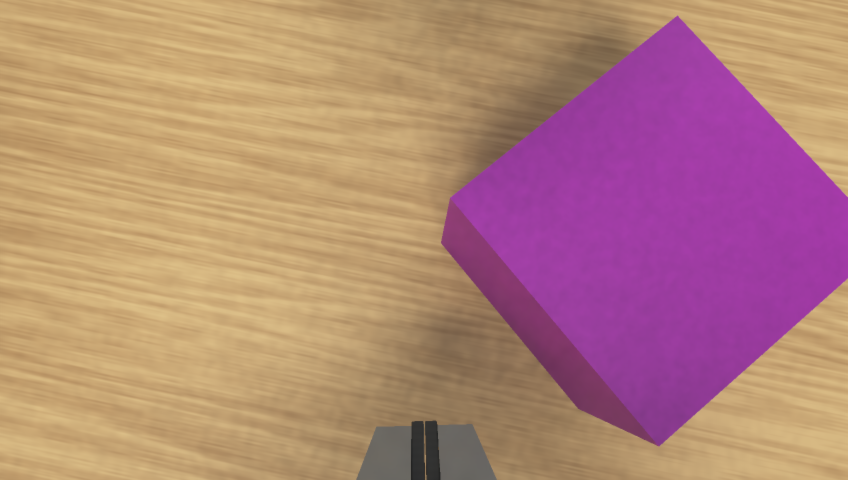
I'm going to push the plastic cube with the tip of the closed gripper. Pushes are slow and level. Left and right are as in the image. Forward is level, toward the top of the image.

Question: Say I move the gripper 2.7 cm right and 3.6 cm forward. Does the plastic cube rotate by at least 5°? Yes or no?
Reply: Yes

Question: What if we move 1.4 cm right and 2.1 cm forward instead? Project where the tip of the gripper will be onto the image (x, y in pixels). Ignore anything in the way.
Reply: [503, 335]
